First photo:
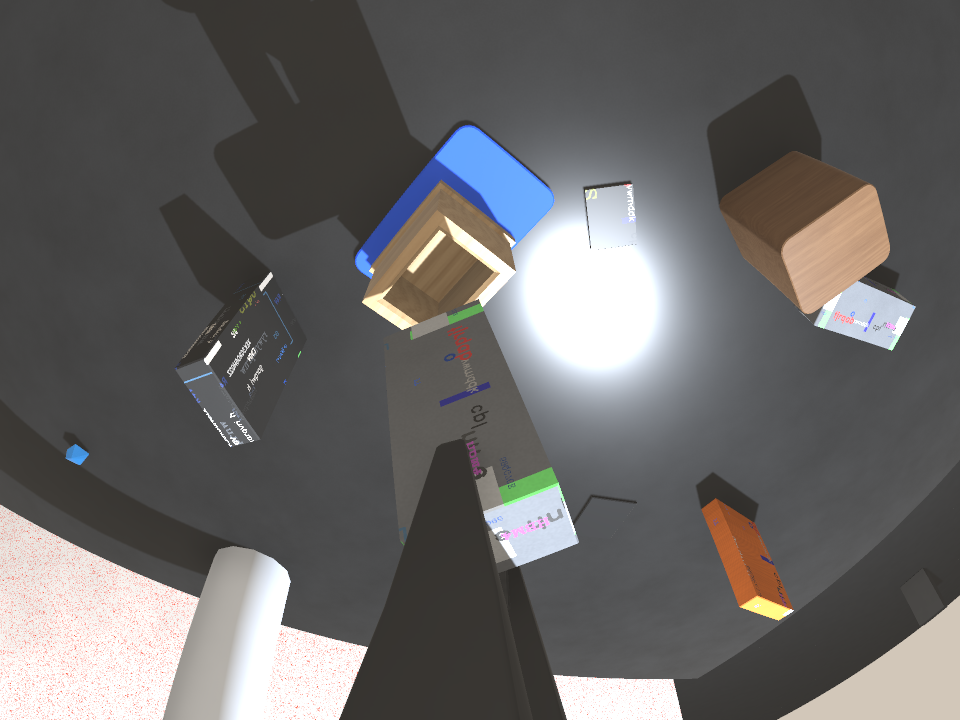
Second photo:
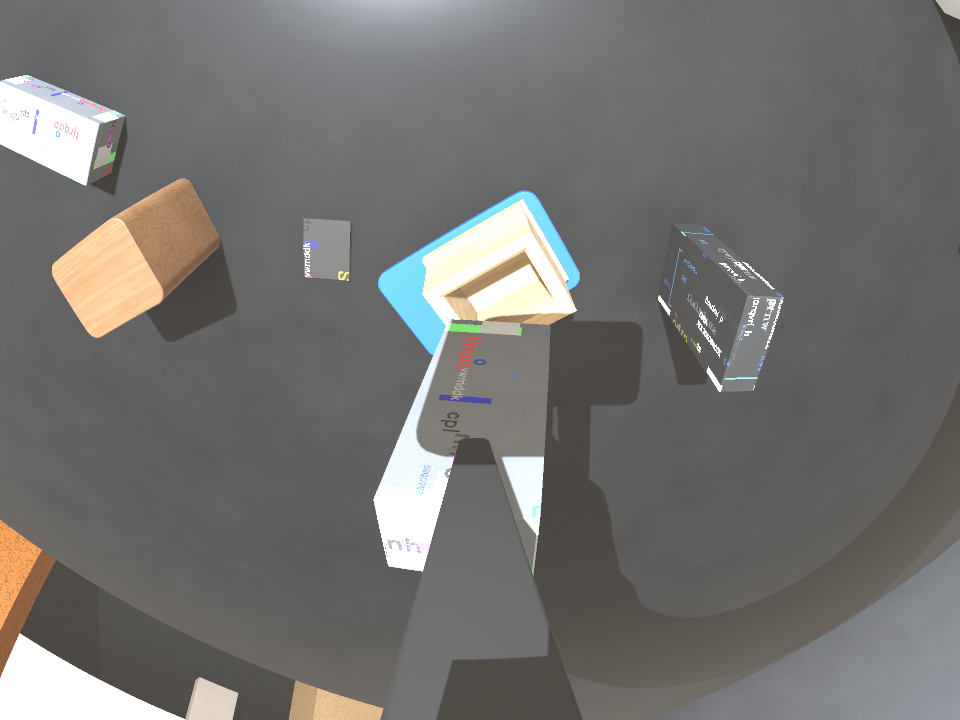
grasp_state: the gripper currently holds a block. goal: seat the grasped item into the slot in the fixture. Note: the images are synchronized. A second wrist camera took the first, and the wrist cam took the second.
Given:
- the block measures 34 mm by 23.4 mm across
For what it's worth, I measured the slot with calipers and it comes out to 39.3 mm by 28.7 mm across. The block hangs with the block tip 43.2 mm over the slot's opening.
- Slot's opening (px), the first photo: (437, 286)
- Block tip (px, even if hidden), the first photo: (443, 345)
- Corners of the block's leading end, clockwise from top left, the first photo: (385, 337), (477, 299), (498, 352), (411, 387)
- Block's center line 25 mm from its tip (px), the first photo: (453, 387)
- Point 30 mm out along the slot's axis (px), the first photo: (433, 322)
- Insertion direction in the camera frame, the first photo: [-0.02, -0.55, 0.83]
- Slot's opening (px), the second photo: (501, 302)
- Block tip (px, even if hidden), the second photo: (499, 351)
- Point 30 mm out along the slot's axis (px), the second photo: (505, 338)
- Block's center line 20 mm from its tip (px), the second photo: (492, 383)
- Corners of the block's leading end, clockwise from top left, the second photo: (450, 319), (549, 325), (545, 382), (452, 375)
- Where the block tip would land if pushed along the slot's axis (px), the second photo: (493, 295)
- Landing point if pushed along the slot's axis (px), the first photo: (447, 290)
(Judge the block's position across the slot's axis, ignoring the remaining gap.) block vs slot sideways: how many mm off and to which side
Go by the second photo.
3 mm, left
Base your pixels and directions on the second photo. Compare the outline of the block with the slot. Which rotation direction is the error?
Clockwise
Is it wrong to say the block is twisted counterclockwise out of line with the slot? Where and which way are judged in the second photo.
Yes
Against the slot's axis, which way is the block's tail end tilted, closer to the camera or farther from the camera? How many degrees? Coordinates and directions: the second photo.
3° closer
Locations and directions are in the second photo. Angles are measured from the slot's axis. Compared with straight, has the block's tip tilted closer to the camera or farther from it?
Farther from the camera.
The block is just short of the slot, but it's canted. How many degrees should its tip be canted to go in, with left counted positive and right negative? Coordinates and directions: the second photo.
+9°
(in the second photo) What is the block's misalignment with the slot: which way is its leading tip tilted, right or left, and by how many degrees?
Right, 9 degrees
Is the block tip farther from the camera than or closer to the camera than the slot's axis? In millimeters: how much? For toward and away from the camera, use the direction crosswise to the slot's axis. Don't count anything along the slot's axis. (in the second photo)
3 mm closer
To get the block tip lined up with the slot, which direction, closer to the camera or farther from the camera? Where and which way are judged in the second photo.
Farther
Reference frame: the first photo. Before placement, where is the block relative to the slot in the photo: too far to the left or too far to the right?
It's too far to the right.
